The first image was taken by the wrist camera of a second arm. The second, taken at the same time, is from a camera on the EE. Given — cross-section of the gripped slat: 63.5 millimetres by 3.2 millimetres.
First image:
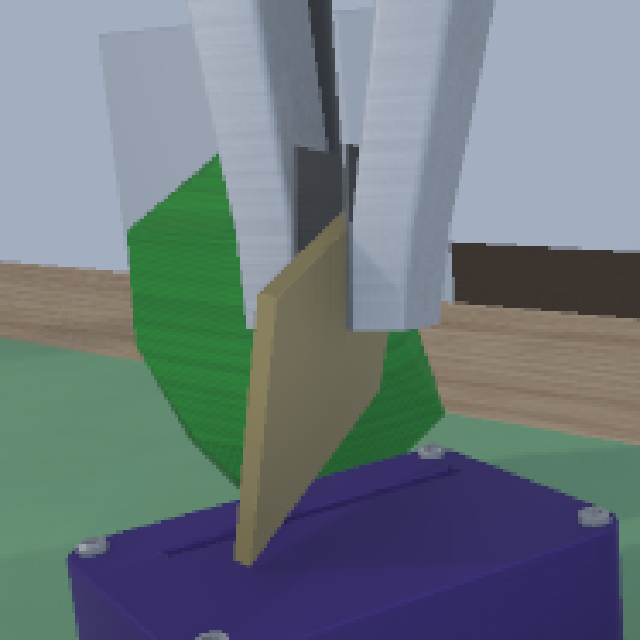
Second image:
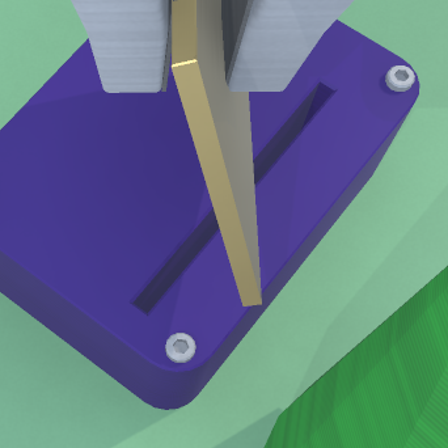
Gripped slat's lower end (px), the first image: [313, 467]
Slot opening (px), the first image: [318, 508]
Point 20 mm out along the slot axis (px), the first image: [308, 409]
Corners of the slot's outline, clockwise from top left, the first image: [161, 550], [448, 467], [458, 471], [169, 555]
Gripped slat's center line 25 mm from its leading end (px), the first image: [327, 358]
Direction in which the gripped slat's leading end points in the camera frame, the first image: [-0.13, 0.85, 0.52]
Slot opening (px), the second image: [238, 190]
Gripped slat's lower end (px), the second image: [245, 168]
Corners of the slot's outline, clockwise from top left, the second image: [320, 79], [334, 88], [147, 312], [132, 301]
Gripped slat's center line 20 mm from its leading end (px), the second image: [226, 89]
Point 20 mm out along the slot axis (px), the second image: [254, 134]
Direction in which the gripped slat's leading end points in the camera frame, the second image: [0.32, 0.50, 0.80]
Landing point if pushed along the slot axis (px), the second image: [238, 190]
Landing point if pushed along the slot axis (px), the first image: [318, 508]

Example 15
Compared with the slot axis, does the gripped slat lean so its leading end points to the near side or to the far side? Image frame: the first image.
Far side

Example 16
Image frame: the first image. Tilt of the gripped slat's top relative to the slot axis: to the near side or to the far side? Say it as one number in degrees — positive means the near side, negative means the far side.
+19

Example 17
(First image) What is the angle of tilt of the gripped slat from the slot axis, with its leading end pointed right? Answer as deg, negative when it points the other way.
-10

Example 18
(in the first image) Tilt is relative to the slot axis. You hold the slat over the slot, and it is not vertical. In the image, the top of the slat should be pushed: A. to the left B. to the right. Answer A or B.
A

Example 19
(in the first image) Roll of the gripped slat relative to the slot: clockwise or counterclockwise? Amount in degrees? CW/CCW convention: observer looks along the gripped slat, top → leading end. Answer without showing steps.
38° counterclockwise

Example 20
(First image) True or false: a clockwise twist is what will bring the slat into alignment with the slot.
True

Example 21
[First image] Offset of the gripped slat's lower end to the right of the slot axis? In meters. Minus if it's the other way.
-0.0001
